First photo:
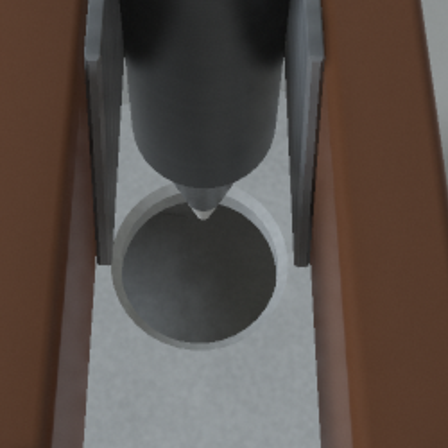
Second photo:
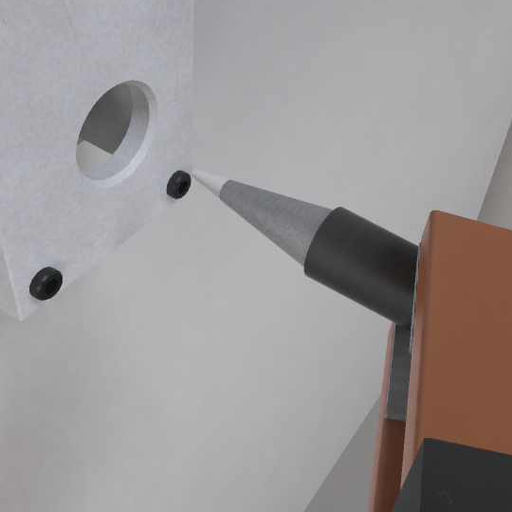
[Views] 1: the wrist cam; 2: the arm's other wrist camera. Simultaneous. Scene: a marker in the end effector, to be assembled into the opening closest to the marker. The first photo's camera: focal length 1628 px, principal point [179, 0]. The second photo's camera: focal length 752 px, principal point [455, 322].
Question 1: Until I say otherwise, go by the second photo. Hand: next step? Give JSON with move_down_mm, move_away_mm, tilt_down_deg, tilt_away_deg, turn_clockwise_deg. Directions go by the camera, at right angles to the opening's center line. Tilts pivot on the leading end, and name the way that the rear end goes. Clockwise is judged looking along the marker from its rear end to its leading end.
{"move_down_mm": 0.2, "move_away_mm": -0.8, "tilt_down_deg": 0, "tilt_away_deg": 0, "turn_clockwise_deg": 0}
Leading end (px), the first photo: [203, 213]
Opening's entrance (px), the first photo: [199, 262]
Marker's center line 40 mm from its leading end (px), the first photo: [204, 53]
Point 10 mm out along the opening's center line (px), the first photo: [199, 234]
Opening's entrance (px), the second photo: [119, 135]
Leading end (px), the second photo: [193, 173]
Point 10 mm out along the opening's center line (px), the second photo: [169, 162]
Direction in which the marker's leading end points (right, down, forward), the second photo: [-0.88, -0.46, 0.10]
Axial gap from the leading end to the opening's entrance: 14 mm
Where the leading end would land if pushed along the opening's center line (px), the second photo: [122, 135]
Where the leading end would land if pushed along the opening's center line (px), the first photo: [202, 255]
